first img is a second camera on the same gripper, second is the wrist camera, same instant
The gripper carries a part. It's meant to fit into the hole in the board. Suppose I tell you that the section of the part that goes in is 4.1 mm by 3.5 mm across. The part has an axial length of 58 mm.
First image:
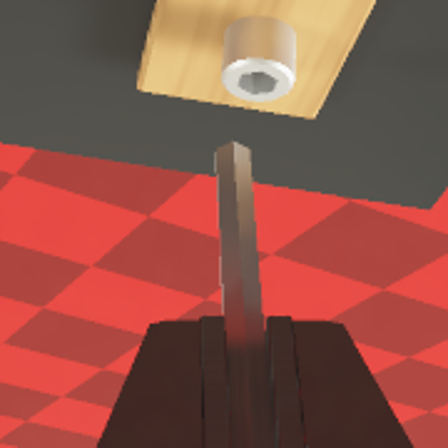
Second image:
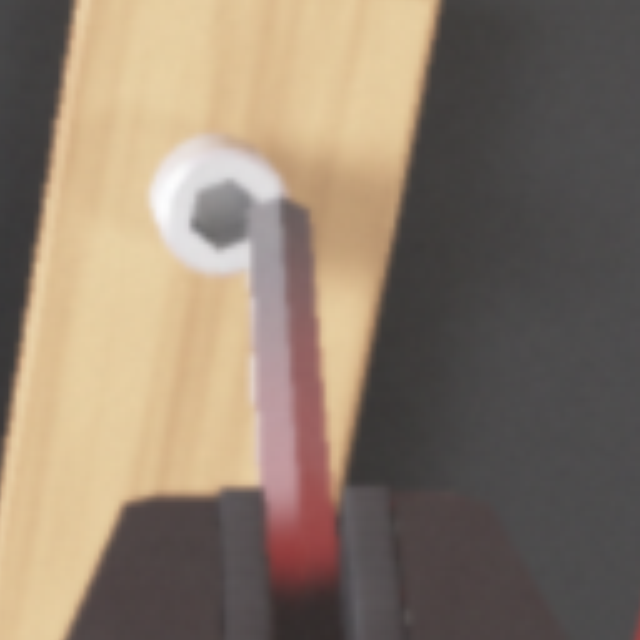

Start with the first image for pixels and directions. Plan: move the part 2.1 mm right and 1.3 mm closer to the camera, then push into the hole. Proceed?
Not yet. Swing the part's rear end 5 deg left and 24 deg farther from the camera, pivoting on its tip. Turn it 11 deg clockwise, as seen from its rear end. Then make that move, and slide it straight in.
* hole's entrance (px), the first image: [257, 83]
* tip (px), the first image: [232, 155]
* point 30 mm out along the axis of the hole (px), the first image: [241, 342]
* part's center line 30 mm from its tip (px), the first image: [245, 356]
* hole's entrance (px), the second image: [225, 214]
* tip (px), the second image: [278, 221]
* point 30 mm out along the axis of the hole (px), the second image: [291, 341]
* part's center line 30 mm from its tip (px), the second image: [301, 599]
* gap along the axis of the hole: 8.4 mm
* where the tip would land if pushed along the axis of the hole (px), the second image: [260, 192]
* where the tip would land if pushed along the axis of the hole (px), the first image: [237, 88]
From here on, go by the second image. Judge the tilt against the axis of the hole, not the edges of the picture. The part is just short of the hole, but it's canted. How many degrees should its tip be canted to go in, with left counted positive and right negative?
+4°
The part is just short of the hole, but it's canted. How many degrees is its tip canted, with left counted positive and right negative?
-4°
